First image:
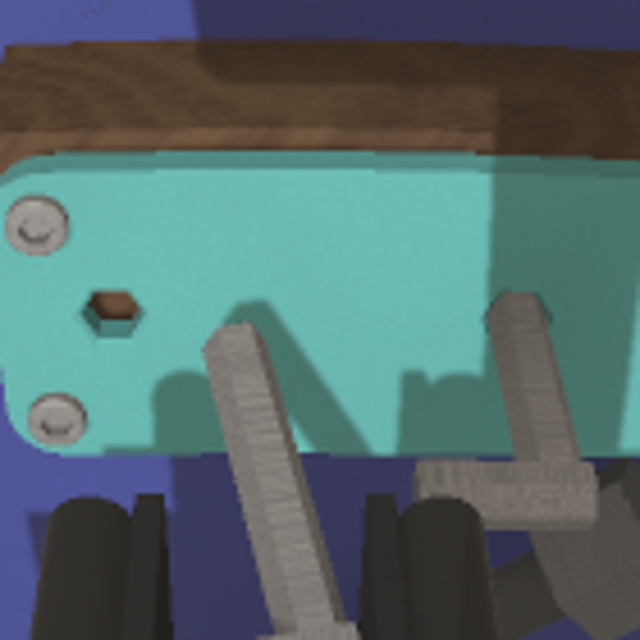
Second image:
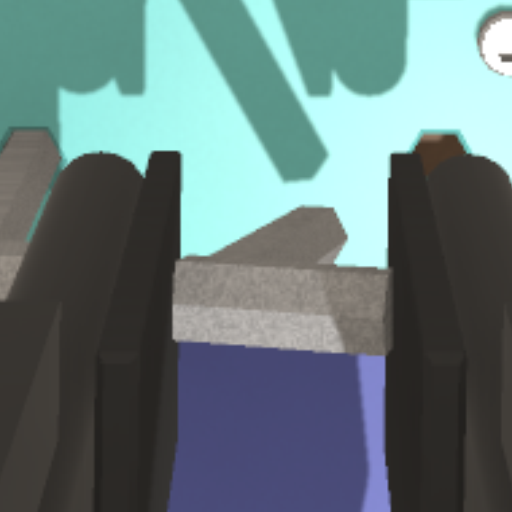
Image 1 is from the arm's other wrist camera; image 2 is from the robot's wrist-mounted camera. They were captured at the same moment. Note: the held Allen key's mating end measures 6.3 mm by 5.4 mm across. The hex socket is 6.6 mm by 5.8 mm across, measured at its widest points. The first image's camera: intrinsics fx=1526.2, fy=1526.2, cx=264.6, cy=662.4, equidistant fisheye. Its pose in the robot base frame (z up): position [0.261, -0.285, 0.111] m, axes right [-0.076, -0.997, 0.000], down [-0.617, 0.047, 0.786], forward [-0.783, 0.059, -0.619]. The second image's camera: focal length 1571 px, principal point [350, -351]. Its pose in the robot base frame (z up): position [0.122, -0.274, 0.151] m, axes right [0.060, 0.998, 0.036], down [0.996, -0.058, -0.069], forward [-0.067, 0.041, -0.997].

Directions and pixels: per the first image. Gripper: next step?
Swing the held Allen key's rear end 14° to the left and 13° nearer to the camera, pivoting on its leading end. Move the held Allen key 12 mm to the left and 5 mm further from the camera. Then push it straight in.
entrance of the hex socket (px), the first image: [112, 317]
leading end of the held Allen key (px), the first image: [232, 340]
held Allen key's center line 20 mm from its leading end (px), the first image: [278, 507]
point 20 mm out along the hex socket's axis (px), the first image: [95, 436]
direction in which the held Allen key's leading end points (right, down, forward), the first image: [-0.21, -0.85, 0.47]
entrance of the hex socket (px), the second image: [439, 163]
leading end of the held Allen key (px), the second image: [317, 235]
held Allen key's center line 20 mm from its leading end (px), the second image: [269, 267]
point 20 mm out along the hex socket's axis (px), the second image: [460, 241]
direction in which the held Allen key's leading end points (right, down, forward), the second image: [0.18, 0.23, 0.96]
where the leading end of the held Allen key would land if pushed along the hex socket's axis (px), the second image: [315, 197]
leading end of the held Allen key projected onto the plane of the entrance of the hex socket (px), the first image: [234, 286]
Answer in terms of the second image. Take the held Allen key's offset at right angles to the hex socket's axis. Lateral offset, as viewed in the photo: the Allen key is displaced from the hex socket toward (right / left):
Left
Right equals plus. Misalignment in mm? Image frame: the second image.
-13 mm
